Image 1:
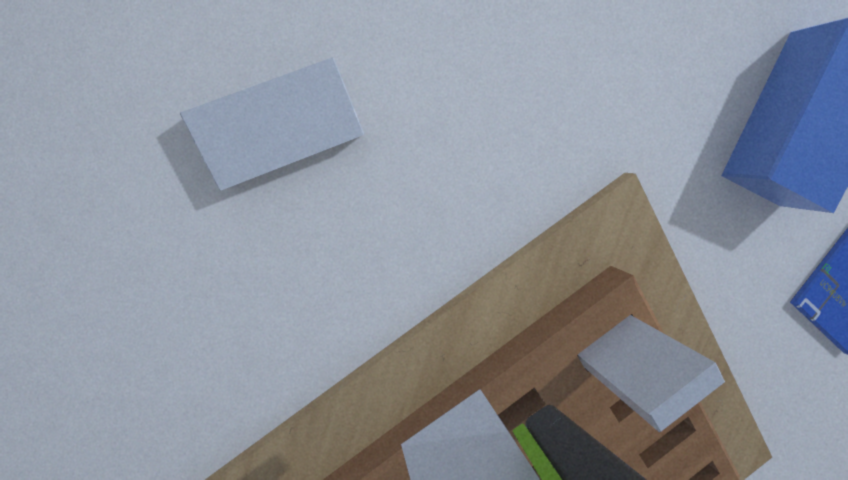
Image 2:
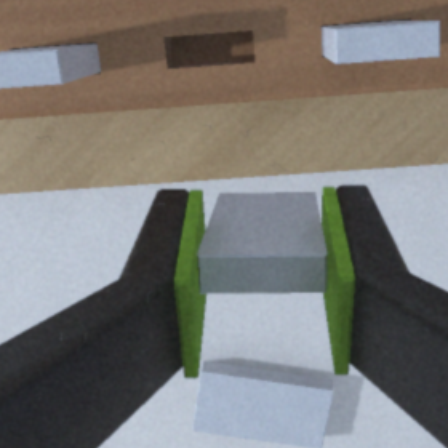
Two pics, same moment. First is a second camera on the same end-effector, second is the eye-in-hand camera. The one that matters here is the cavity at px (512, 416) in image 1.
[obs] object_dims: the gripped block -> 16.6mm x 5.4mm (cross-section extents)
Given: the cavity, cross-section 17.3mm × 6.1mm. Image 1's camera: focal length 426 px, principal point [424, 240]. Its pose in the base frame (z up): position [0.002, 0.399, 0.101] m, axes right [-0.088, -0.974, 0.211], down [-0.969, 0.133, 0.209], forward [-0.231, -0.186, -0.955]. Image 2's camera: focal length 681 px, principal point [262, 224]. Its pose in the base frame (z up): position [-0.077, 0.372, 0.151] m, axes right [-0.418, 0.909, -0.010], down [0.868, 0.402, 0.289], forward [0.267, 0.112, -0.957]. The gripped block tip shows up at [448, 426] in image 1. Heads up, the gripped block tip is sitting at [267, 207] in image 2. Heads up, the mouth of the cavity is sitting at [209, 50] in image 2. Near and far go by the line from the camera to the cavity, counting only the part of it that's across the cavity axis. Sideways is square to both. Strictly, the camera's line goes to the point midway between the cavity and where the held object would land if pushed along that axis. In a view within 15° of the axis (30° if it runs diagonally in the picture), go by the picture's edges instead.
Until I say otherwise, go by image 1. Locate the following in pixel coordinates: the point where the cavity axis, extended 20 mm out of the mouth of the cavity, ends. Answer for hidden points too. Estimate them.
[552, 477]
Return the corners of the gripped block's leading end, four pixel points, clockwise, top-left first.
[400, 443], [479, 388], [493, 409], [416, 463]
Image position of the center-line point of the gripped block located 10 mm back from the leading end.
[466, 465]
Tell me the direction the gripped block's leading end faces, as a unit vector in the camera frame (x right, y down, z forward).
[-0.23, -0.20, 0.95]
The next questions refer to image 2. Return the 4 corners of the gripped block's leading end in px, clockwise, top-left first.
[219, 192], [315, 191], [315, 221], [220, 222]
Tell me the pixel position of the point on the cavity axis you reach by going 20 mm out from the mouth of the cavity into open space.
[199, 55]
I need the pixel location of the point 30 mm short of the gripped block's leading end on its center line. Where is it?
[262, 267]
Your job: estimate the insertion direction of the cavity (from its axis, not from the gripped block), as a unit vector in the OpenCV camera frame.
[0.01, -0.29, 0.96]
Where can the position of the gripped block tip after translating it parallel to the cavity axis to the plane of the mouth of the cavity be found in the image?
[267, 178]
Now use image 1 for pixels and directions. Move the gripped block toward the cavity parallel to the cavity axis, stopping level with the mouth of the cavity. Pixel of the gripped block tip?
[422, 365]
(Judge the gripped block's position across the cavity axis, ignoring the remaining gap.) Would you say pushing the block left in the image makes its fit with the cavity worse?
Yes
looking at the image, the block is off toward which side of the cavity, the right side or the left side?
the left side
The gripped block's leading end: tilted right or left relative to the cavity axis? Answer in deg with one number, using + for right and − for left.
-1
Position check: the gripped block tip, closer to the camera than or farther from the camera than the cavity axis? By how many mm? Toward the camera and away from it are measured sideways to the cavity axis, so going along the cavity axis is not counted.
closer, 25 mm
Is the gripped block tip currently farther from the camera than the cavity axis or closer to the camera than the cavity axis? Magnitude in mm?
closer, 25 mm
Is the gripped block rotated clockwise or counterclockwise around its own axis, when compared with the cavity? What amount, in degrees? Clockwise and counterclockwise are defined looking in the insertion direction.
clockwise, 3°
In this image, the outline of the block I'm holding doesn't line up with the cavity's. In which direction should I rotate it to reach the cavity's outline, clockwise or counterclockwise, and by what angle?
Counterclockwise, 3°.
